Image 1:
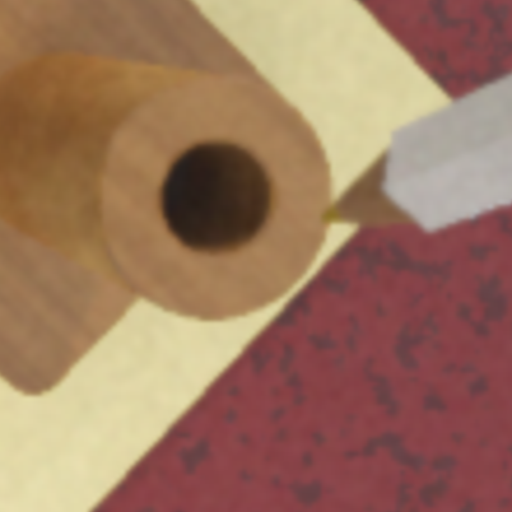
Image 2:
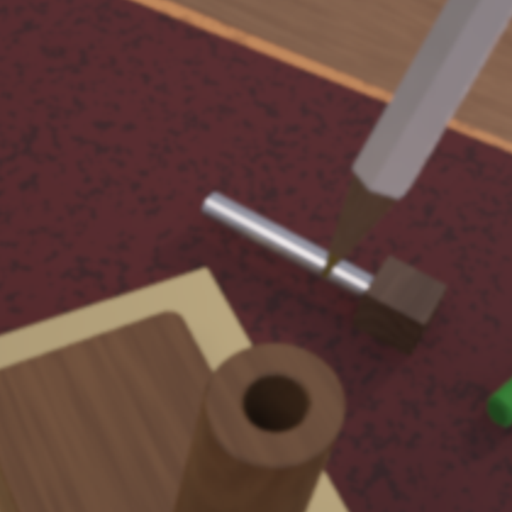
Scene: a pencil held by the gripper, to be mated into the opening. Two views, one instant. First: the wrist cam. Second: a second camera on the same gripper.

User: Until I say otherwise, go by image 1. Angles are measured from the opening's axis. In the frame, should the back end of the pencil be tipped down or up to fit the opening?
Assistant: down
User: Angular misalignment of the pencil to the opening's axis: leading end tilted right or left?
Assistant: Left
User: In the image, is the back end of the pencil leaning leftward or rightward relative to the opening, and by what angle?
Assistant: Rightward, 9°
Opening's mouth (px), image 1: (217, 198)
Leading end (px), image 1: (325, 218)
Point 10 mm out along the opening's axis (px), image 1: (246, 208)
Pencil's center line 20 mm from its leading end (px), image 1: (450, 165)
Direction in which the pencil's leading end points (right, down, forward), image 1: [-0.43, 0.27, 0.86]
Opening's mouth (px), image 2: (276, 401)
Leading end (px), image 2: (324, 275)
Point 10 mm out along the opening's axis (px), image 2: (288, 364)
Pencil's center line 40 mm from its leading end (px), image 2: (460, 42)
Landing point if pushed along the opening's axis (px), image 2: (282, 397)
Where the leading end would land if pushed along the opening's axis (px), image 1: (225, 186)
